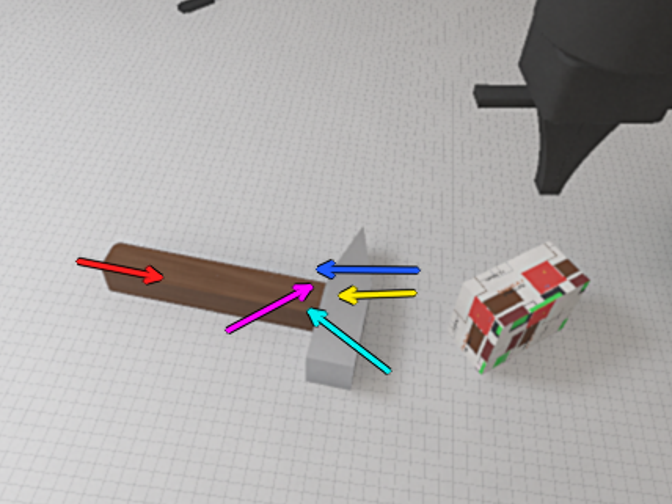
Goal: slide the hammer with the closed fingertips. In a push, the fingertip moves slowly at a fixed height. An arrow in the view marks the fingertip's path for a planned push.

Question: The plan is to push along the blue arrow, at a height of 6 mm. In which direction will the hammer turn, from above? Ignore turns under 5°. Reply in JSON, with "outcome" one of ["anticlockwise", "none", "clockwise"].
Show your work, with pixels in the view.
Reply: The push goes from (416, 270) to (319, 269).
In the view, it goes mostly left.
The center of mass is at (333, 311). Projected to the push's height, it's at (332, 318).
The push's line passes above the center of mass.
Pushing left, above the center of mass, turns it counterclockwise.
Answer: {"outcome": "anticlockwise"}
